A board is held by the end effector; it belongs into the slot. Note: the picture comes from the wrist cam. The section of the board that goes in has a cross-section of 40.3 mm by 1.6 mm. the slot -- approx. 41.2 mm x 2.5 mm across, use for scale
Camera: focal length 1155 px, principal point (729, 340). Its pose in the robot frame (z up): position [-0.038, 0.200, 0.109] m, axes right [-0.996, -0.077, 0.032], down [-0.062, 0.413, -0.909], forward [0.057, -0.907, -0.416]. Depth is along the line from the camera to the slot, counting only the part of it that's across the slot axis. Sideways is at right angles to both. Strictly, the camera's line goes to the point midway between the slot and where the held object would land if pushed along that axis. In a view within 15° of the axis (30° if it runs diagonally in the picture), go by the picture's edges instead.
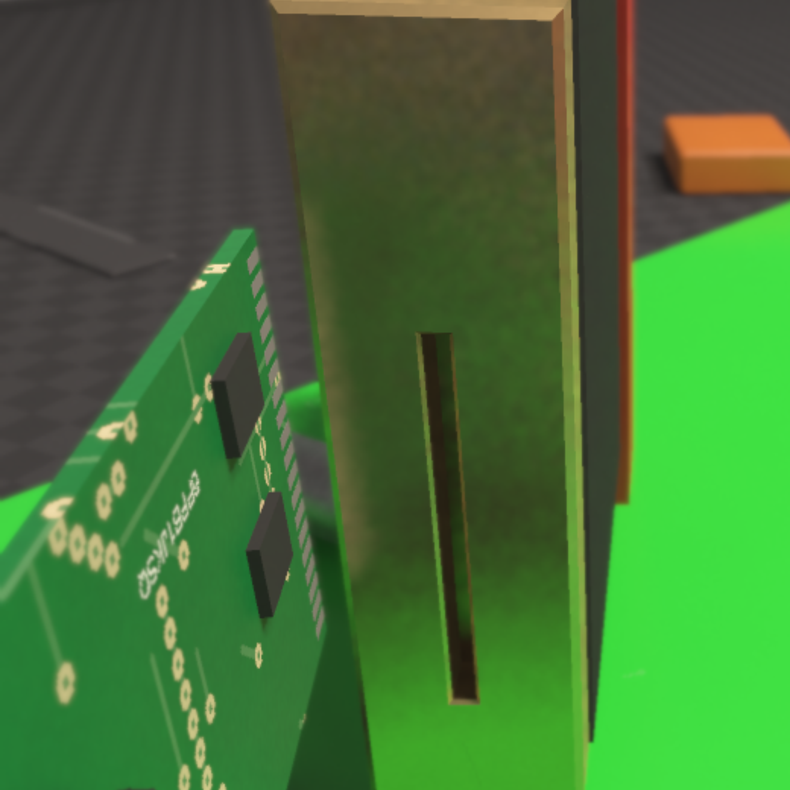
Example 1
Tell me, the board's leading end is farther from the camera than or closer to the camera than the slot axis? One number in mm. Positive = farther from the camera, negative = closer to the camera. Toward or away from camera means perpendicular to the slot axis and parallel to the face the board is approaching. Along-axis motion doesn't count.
-4.4
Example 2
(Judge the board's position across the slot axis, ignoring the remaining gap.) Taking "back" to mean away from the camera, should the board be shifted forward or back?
back
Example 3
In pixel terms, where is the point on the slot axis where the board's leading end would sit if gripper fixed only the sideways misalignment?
(445, 550)
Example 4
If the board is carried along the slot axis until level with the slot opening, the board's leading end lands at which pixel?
(294, 429)
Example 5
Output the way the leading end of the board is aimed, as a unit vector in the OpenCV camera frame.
[-0.15, -0.41, 0.90]
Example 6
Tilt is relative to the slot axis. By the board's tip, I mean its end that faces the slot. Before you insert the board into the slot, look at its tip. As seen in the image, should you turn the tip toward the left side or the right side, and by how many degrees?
The right side, 6 degrees
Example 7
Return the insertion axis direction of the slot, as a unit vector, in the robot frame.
[0.12, -0.99, 0.00]
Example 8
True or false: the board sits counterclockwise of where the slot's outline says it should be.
True.
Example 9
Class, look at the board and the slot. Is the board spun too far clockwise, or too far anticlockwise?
anticlockwise
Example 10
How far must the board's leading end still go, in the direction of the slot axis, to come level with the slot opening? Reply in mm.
2.8 mm
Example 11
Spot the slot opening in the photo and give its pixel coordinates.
(450, 533)
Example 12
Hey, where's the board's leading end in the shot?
(284, 444)
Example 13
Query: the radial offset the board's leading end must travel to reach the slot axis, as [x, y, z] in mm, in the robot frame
[-13.2, -1.6, -11.1]
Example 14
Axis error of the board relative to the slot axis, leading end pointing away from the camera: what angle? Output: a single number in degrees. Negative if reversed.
3
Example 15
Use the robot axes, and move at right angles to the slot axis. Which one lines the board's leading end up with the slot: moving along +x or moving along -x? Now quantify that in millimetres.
-x, 13.2 mm
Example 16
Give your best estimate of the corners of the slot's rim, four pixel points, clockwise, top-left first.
(420, 335), (448, 336), (476, 701), (451, 701)
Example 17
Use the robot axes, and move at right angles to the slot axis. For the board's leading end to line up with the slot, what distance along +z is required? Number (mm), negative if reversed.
-11.1
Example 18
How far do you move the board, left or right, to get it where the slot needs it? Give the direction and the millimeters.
16.7 mm right
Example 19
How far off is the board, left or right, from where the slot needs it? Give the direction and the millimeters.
16.7 mm left
